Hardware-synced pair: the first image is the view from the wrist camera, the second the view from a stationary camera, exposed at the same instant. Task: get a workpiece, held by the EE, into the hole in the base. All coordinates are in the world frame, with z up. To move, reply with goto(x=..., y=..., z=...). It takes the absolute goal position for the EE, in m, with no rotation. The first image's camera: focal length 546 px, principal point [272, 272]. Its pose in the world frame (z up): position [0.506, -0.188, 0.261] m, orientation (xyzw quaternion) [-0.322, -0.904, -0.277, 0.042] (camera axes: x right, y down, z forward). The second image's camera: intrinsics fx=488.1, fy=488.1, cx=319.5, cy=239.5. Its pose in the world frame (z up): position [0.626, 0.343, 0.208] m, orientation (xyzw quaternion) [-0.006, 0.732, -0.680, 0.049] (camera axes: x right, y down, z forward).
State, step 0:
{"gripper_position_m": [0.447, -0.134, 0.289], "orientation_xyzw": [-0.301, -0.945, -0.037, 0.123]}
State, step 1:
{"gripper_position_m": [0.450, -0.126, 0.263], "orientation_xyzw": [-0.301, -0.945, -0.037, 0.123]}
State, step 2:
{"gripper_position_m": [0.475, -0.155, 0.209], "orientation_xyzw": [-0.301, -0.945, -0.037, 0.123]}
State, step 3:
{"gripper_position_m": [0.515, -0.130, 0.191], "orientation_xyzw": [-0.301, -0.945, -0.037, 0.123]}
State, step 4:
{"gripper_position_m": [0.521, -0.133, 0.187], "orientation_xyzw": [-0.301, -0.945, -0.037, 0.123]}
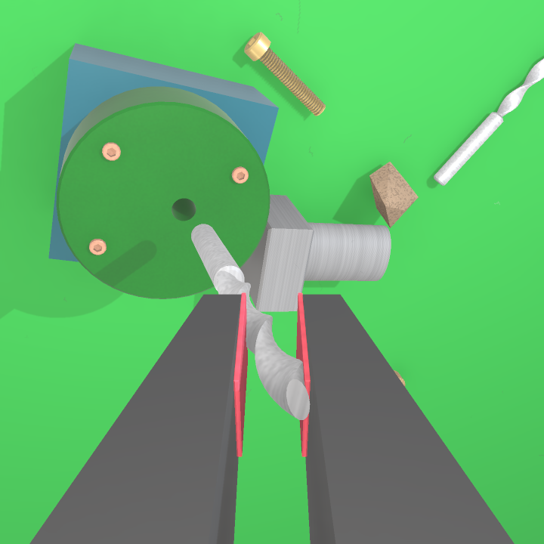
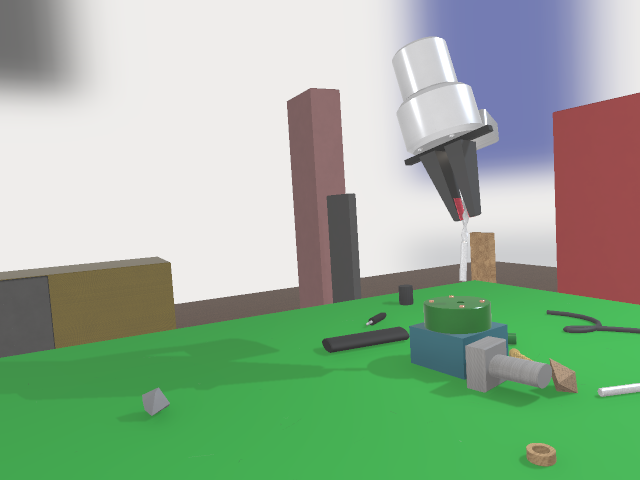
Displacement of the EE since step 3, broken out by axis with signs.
[0.006, -0.003, -0.004]
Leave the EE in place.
goto(x=0.521, y=-0.133, z=0.187)
